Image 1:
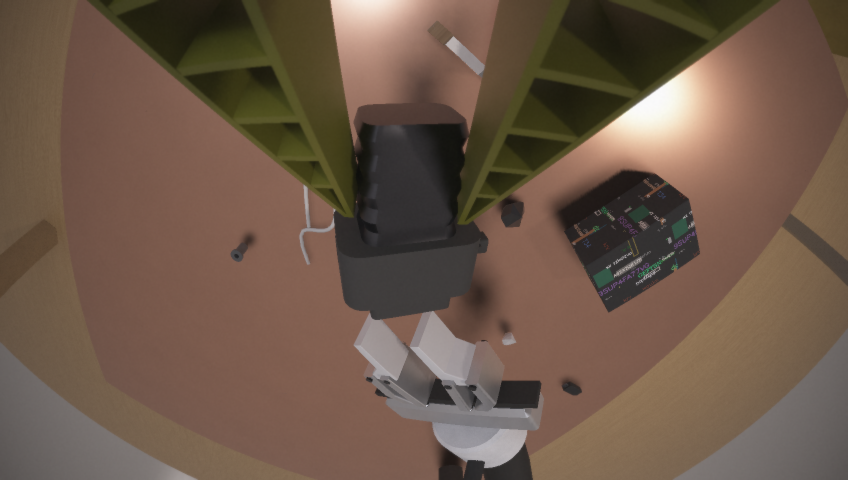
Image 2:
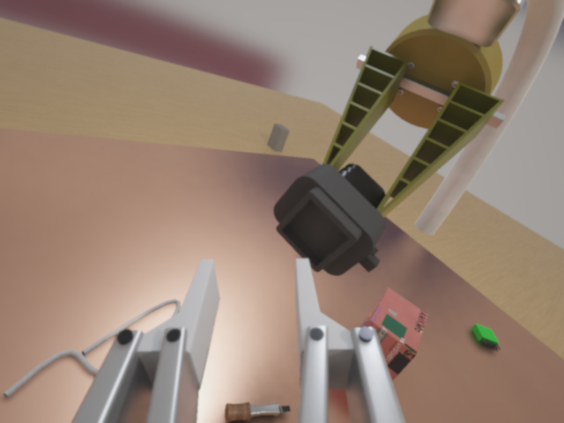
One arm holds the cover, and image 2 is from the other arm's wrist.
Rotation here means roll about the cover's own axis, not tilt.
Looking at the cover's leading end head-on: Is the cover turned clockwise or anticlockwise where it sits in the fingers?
clockwise
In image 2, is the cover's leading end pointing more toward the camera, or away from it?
toward
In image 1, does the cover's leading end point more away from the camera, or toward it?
away
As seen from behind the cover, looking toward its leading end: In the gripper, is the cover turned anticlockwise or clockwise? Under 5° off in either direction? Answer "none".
anticlockwise
